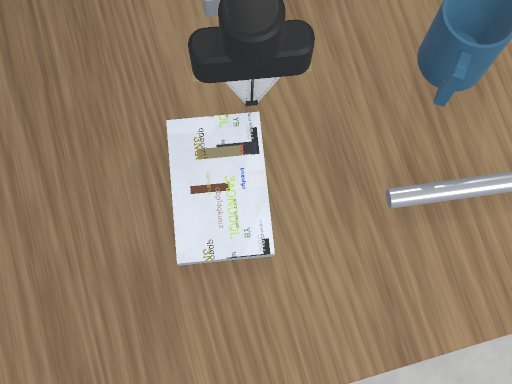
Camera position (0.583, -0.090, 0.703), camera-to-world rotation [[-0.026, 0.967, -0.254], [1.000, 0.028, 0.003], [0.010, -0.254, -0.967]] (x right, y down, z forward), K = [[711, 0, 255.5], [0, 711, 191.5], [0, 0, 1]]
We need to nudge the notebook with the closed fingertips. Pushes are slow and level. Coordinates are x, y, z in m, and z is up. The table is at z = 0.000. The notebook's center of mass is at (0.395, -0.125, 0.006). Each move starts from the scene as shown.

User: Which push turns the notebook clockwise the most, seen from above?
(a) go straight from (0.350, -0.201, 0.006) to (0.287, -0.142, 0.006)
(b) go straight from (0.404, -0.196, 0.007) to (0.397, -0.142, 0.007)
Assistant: (a)

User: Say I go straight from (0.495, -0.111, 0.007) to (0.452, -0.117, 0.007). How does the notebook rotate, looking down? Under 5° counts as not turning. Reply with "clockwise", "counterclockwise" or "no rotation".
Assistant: no rotation

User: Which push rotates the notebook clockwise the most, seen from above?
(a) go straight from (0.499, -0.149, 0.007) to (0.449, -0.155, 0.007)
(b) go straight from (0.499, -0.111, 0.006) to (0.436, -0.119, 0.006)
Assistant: (a)

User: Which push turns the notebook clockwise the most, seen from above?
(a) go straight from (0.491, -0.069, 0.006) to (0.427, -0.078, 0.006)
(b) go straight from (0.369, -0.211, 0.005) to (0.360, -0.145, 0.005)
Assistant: (b)

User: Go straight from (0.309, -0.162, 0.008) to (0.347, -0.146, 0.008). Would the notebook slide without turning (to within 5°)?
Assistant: Yes.

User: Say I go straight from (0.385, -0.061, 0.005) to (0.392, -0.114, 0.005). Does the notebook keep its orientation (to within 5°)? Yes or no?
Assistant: Yes
